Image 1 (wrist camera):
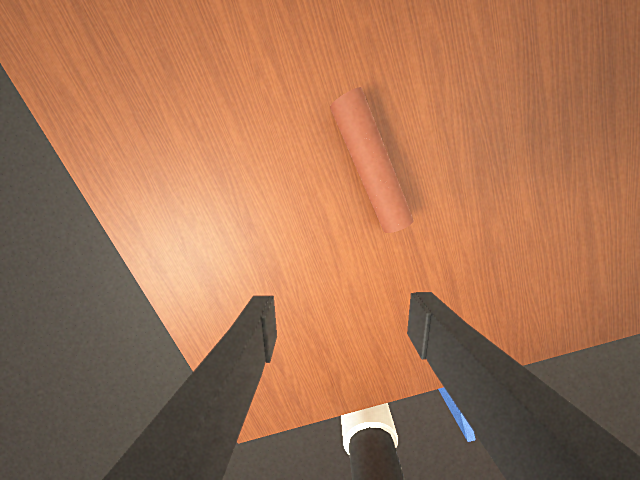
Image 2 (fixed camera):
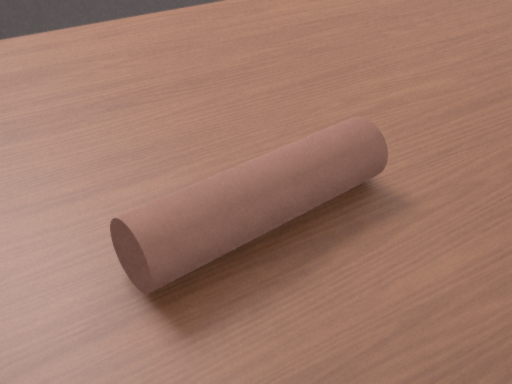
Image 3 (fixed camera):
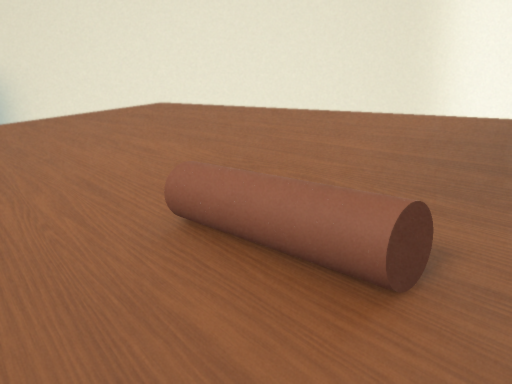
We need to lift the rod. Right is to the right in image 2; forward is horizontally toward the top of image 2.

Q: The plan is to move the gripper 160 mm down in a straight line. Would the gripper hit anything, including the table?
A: No
